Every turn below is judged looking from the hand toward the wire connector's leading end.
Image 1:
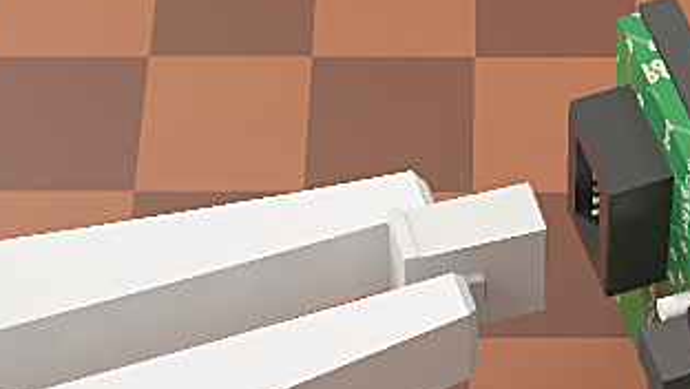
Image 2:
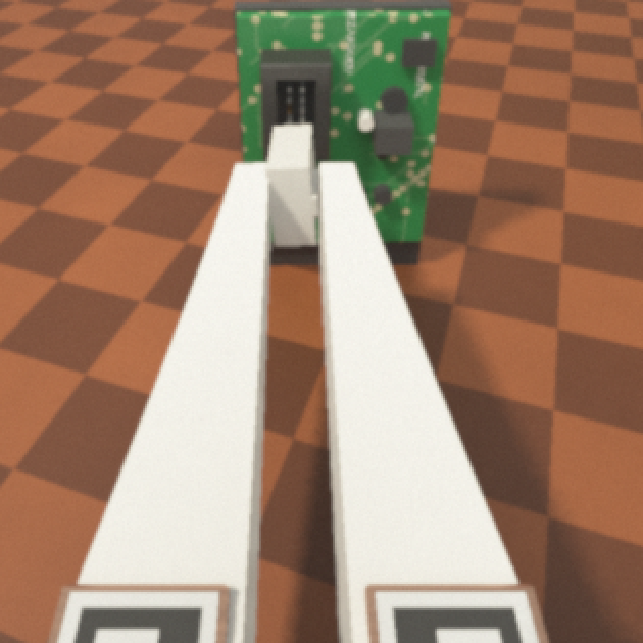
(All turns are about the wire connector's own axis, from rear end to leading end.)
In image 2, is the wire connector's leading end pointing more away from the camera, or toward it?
Away
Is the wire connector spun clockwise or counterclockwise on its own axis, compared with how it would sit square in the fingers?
Counterclockwise
